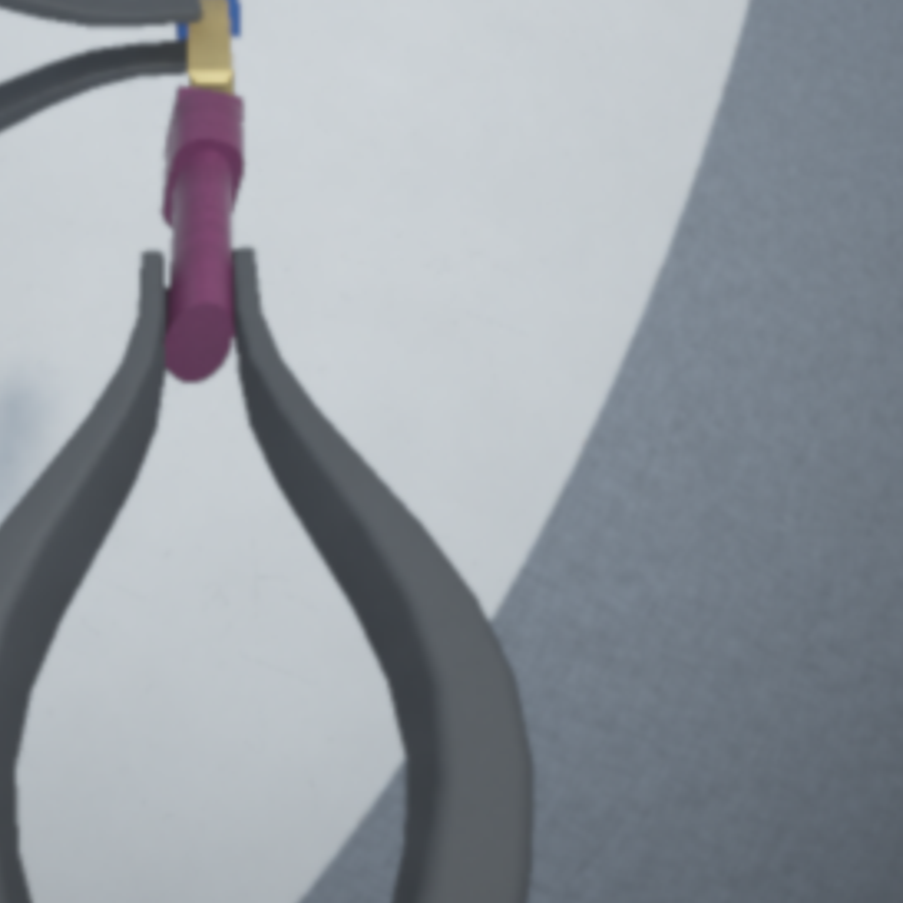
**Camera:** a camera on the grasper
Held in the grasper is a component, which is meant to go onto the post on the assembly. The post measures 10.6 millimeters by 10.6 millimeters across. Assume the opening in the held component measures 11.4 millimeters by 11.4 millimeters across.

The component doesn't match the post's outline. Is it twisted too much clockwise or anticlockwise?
clockwise
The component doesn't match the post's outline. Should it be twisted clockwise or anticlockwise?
anticlockwise
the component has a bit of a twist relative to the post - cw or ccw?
cw
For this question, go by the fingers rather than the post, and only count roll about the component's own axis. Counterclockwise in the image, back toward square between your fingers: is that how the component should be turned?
Yes
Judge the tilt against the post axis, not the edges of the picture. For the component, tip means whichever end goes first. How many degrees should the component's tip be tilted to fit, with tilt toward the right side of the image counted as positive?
-2°
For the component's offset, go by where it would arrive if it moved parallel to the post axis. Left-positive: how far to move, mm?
-1.9 mm
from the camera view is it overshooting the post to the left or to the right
to the left
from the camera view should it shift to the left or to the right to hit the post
to the right
